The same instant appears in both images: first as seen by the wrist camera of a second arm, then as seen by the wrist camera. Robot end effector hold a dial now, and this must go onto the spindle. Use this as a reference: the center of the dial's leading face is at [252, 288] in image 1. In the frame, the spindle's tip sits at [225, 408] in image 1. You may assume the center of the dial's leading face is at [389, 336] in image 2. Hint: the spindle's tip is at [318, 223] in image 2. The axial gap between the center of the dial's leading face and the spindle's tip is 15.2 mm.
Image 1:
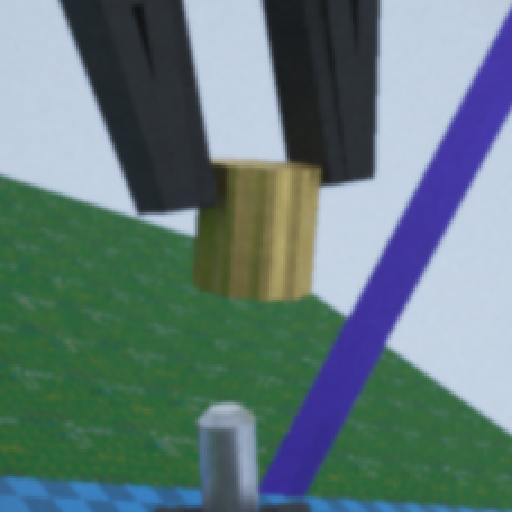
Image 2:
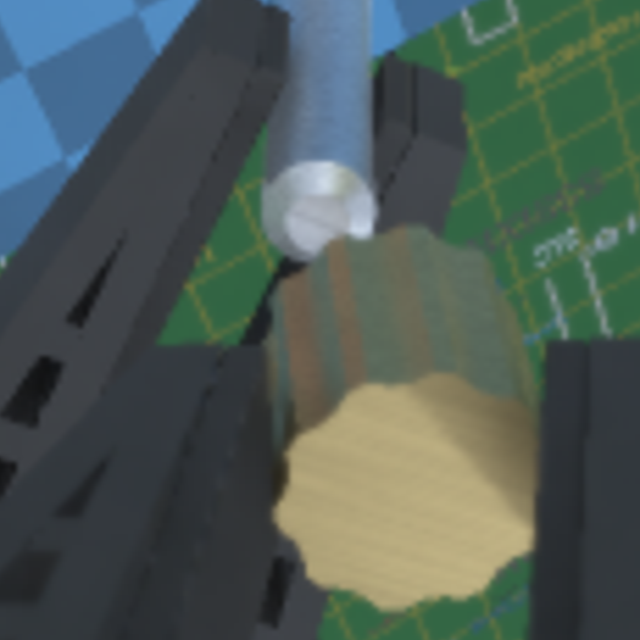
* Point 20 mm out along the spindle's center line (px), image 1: [218, 253]
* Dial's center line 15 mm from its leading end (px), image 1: [259, 168]
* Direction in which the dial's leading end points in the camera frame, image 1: [-0.08, 0.97, 0.24]
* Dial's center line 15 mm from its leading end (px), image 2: [416, 486]
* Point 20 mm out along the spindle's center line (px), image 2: [314, 377]
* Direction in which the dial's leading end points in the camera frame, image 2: [-0.20, -0.40, 0.89]
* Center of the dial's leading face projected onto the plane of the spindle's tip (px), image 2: [385, 223]
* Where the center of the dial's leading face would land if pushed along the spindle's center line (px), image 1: [257, 403]
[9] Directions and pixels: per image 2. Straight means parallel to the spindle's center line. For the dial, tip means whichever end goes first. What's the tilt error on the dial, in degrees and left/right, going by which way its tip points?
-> 4.6° left
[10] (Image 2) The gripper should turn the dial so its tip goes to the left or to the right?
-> So the tip goes to the right.
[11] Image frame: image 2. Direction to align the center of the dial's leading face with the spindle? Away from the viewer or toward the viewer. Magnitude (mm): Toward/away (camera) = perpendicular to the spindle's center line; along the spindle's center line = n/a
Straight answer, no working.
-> 0 mm
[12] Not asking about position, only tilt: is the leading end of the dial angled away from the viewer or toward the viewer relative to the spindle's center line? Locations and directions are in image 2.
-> Toward
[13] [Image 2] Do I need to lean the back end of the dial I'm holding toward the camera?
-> Yes.
